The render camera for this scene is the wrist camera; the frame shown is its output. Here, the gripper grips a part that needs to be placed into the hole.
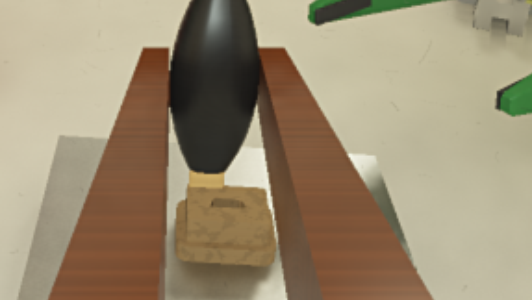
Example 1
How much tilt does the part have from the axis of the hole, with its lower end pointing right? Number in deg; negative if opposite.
1

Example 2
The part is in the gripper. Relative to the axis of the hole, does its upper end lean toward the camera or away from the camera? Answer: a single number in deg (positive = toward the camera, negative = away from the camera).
-2

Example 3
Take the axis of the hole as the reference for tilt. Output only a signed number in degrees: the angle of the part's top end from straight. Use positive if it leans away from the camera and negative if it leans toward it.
2

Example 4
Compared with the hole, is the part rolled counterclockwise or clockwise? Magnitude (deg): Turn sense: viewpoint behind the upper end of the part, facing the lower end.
0 deg

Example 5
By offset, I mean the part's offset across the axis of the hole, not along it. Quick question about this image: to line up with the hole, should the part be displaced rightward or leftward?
It should be displaced rightward.

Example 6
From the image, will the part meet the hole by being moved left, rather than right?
No

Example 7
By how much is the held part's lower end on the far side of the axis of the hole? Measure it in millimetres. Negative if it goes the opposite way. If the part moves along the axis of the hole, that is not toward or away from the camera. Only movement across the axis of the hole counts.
-4.5

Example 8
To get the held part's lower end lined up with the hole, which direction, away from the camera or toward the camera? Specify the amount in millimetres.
Away, 4.5 mm

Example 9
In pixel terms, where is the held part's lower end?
[205, 183]

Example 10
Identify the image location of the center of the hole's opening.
[227, 202]

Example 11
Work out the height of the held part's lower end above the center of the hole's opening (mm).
7.5 mm

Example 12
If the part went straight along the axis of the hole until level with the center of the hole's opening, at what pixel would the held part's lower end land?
[203, 211]

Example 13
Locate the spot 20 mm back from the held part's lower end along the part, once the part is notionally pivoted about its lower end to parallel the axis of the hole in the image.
[213, 105]
